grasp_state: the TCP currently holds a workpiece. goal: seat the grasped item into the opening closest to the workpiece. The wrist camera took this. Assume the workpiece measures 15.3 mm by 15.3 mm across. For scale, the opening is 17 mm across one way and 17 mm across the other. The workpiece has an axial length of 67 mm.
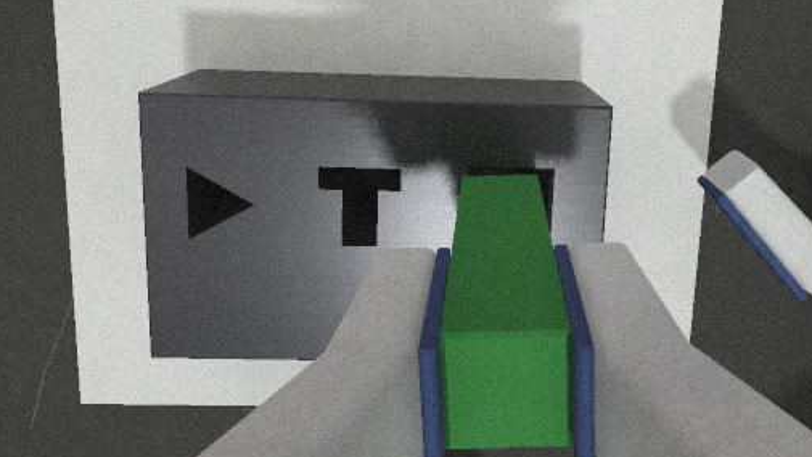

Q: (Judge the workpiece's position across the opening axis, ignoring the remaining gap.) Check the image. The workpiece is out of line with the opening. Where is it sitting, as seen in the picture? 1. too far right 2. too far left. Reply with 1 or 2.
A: 2
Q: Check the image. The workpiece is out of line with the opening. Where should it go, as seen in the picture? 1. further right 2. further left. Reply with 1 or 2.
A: 1
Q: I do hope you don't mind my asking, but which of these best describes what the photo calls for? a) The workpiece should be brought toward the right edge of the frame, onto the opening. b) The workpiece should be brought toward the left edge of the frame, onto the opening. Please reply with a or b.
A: a
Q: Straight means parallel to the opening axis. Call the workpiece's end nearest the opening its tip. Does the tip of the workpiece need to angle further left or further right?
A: Further left
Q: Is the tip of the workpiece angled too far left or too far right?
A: Too far right
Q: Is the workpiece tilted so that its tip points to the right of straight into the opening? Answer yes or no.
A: yes
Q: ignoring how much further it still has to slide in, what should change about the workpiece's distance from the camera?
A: make it farther
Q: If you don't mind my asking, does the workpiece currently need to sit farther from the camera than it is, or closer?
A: farther
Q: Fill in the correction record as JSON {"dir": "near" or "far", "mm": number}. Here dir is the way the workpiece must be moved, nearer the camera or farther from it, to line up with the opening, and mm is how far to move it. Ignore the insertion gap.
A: {"dir": "far", "mm": 1.1}
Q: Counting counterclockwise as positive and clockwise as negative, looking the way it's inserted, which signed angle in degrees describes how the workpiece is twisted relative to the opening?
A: 4°
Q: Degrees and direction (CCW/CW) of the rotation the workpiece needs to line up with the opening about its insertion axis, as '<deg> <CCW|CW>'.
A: 4 CW
